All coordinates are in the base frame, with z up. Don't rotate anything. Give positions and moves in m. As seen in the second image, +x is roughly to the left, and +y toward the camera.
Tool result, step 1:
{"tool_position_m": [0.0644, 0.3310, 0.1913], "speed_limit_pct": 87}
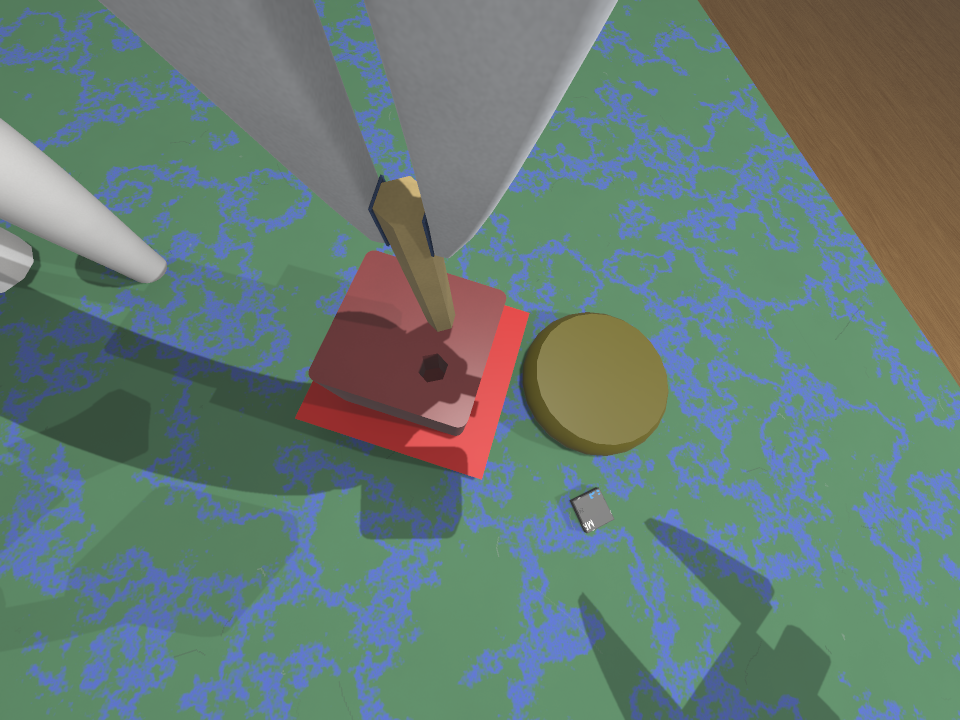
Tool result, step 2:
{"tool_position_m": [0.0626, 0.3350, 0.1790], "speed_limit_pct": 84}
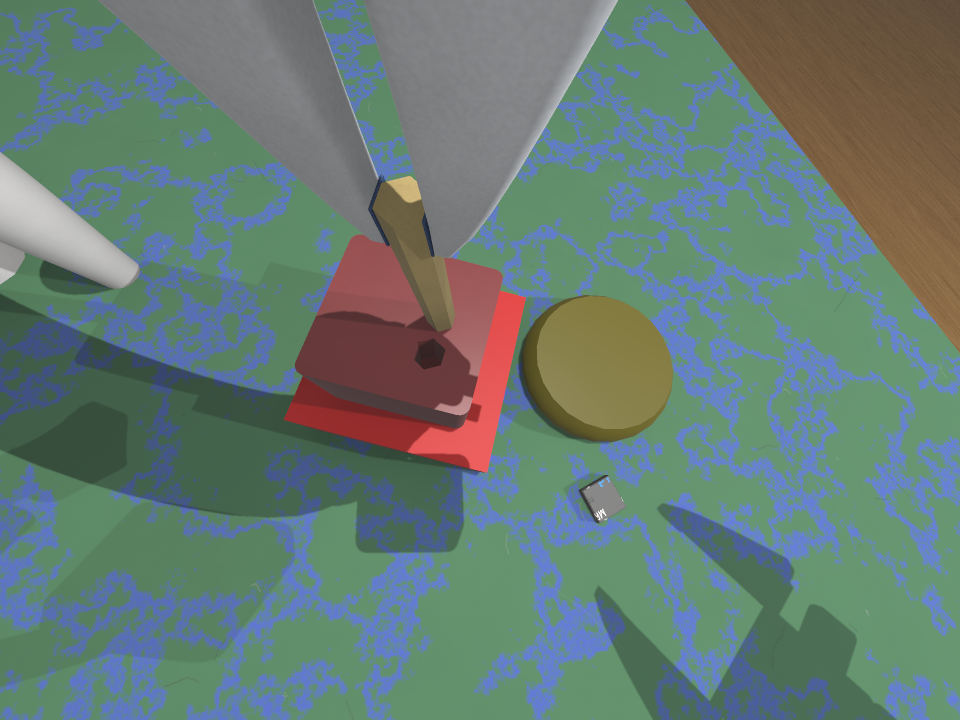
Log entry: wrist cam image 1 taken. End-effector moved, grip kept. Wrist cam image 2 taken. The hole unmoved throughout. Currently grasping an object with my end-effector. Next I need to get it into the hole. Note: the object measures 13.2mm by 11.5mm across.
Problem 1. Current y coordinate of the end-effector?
0.3350 m

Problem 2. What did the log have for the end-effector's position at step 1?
[0.0644, 0.3310, 0.1913]

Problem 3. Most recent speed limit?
84%

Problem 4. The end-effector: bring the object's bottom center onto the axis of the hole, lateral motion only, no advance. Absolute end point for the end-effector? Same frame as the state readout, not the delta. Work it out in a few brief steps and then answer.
Now at [0.0626, 0.3350, 0.1790]
Move by [0.0052, 0.0170, 0.0000]
x: 0.0626 + 0.0052 = 0.0678
y: 0.3350 + 0.0170 = 0.3520
z: 0.1790 + 0.0000 = 0.1790
=> [0.0678, 0.3520, 0.1790]
